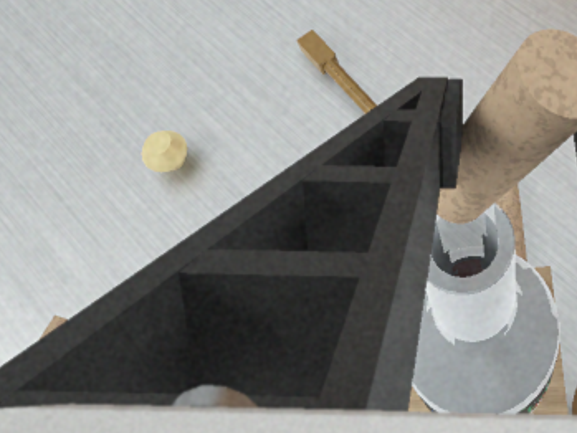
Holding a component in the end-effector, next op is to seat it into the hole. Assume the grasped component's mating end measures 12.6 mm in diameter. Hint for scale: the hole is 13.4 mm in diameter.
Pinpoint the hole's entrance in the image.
x=464, y=241
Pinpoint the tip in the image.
x=456, y=191
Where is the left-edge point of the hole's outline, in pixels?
x=429, y=248
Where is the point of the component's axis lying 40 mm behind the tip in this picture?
x=560, y=77
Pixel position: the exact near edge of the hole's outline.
x=470, y=276
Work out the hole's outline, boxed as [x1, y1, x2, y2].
[429, 207, 498, 277]
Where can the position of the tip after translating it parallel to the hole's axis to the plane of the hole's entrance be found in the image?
x=462, y=227
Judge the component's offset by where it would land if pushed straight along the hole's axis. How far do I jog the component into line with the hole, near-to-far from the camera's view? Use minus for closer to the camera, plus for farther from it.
-2.6 mm
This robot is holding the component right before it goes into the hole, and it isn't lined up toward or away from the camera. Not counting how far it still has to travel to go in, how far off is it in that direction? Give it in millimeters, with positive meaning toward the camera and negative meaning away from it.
-2.6 mm
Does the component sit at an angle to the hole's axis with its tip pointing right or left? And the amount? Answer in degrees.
Left, 23°
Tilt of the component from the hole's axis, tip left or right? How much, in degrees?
Left, 23°
